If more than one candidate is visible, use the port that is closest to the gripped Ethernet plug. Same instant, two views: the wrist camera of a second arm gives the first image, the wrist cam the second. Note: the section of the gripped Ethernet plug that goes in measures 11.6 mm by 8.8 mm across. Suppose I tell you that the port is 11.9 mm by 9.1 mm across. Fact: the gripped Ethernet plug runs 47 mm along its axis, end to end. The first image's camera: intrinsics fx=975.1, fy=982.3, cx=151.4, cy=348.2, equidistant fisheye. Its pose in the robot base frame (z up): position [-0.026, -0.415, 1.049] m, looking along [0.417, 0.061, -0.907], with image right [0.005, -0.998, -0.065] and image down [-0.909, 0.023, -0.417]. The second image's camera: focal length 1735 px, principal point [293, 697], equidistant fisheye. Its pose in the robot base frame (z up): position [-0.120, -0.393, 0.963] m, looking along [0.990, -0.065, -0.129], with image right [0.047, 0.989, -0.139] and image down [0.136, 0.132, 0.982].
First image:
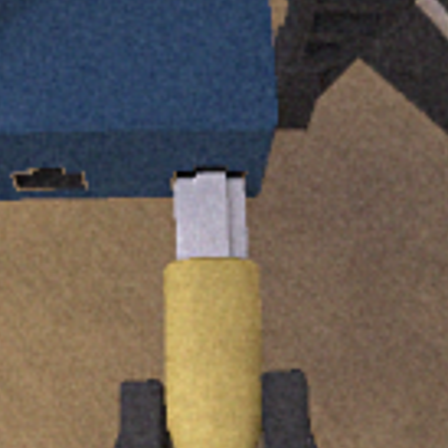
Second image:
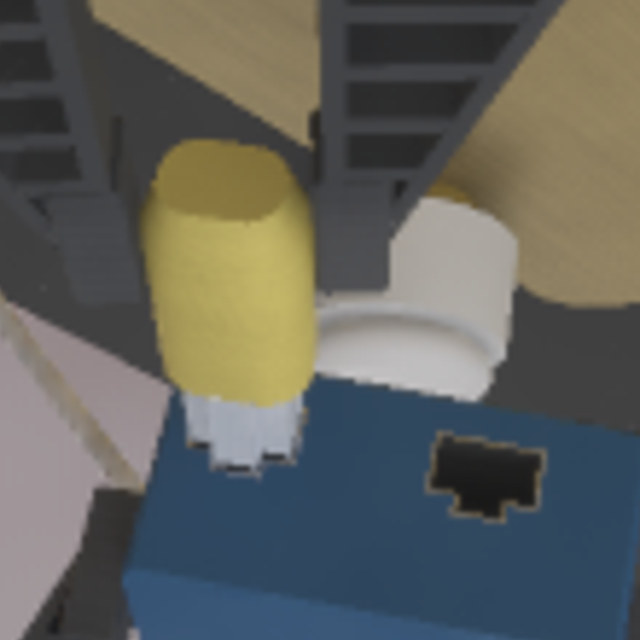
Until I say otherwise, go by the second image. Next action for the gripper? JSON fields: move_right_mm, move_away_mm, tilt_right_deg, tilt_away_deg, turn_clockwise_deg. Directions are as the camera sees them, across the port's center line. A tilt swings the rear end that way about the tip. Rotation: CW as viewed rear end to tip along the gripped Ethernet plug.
{"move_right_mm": 0.0, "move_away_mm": -0.1, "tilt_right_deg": 0, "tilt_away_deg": 0, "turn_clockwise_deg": 0}
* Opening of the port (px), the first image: [208, 179]
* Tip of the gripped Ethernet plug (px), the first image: [208, 185]
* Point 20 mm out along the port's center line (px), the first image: [211, 290]
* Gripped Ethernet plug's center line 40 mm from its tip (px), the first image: [215, 414]
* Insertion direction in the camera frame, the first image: [-0.01, -0.97, 0.23]
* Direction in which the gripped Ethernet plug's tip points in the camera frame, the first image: [-0.01, -0.97, 0.24]
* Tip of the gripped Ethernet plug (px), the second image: [246, 423]
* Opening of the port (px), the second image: [246, 428]
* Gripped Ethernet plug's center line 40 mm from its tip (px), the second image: [226, 225]
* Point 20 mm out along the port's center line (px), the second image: [238, 338]
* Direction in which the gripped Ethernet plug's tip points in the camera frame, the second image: [0.02, 0.32, 0.95]
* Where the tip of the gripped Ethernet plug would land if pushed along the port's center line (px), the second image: [247, 427]
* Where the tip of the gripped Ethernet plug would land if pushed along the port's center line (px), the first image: [208, 179]
